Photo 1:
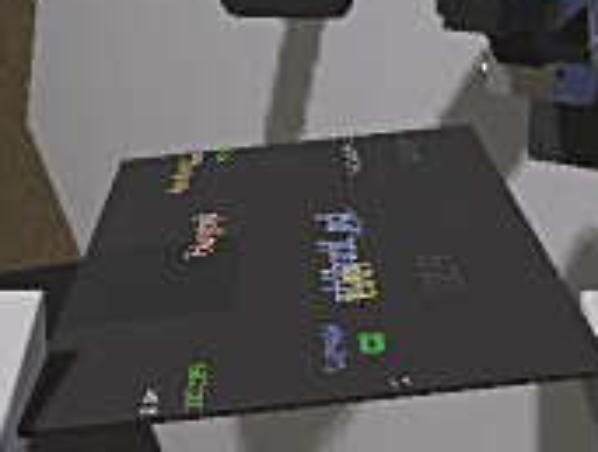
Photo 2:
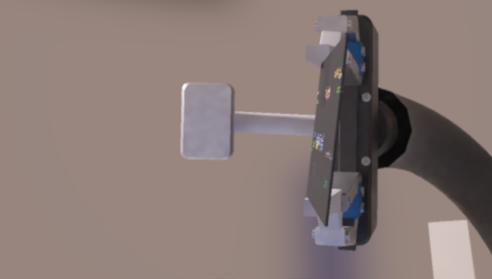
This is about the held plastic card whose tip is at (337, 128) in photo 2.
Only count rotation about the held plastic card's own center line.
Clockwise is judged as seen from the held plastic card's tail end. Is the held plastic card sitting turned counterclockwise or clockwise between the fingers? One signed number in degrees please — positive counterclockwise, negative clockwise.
6
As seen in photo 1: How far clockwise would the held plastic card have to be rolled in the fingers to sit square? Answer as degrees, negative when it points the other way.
6
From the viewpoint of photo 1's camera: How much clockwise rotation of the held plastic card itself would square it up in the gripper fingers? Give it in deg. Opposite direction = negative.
6
